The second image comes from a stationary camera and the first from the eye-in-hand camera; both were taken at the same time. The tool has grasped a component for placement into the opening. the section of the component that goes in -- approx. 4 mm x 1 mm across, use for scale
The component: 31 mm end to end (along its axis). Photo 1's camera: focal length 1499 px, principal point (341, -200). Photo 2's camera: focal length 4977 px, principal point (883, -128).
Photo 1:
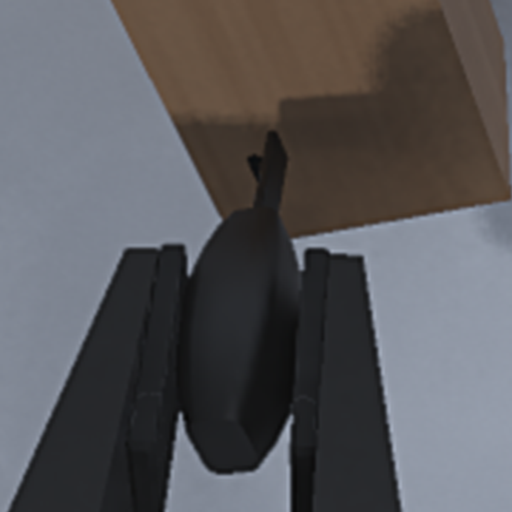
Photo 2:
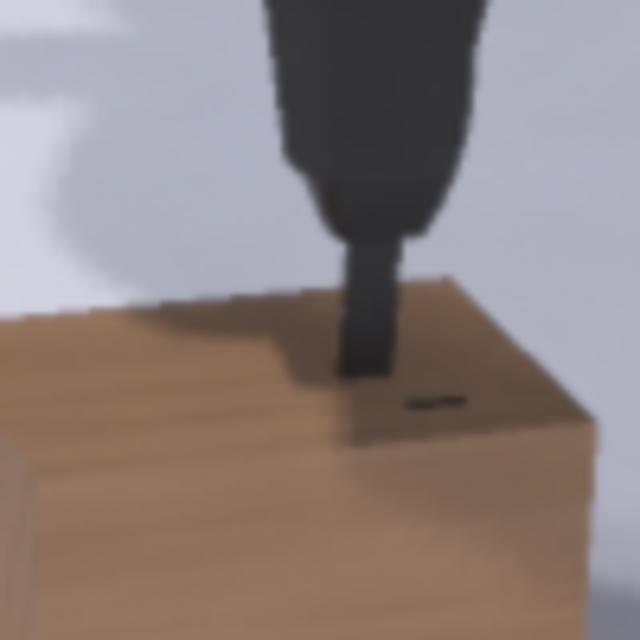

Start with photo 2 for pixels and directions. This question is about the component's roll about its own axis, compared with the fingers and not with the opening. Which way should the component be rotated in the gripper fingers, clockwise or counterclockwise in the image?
Clockwise
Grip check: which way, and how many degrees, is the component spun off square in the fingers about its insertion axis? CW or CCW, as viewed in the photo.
CCW 18°
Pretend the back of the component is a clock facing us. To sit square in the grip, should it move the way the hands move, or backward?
It should move the way the hands move, 18°.
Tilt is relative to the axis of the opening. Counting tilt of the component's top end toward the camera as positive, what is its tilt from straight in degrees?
2°
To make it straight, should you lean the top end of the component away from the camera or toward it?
away
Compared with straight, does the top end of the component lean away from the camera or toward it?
toward
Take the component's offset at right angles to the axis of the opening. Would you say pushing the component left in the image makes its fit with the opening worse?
Yes
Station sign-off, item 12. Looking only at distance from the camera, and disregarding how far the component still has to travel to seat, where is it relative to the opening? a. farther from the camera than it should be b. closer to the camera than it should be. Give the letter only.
a
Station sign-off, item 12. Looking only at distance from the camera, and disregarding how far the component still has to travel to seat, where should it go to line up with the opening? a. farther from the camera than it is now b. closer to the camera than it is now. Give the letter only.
b
